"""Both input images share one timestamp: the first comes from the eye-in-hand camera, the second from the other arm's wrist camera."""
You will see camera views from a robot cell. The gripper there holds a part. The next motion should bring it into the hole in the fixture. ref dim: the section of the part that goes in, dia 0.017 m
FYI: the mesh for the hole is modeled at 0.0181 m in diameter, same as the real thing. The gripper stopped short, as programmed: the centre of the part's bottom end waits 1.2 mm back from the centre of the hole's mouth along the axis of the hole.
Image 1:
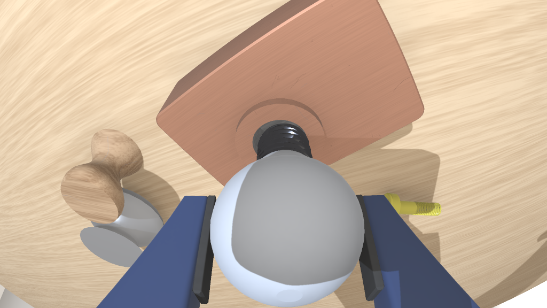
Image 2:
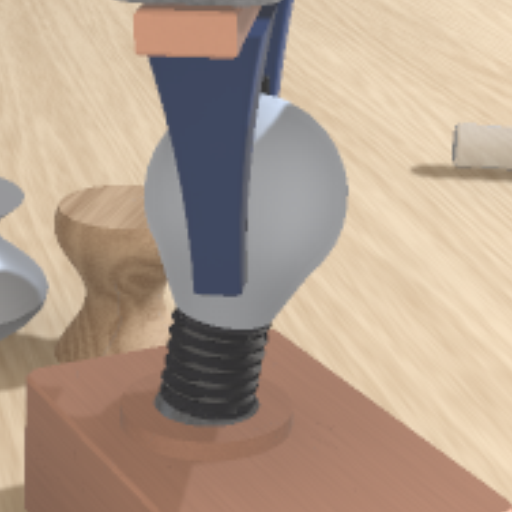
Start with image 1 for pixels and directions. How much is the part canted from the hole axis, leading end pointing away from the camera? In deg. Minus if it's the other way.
+8
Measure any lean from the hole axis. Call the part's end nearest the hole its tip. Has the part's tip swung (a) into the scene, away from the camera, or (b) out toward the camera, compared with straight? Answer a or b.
a
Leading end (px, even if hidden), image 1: (283, 145)
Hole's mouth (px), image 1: (280, 143)
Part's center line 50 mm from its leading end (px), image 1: (288, 278)
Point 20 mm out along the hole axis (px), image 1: (281, 187)
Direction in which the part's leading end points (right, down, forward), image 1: [0.01, -0.52, 0.86]
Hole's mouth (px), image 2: (206, 402)
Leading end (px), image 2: (206, 399)
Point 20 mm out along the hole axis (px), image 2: (211, 293)
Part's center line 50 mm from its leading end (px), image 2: (260, 121)
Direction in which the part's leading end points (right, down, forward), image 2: [-0.19, 0.95, 0.25]
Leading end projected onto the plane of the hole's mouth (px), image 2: (205, 405)
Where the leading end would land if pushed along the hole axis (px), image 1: (283, 143)
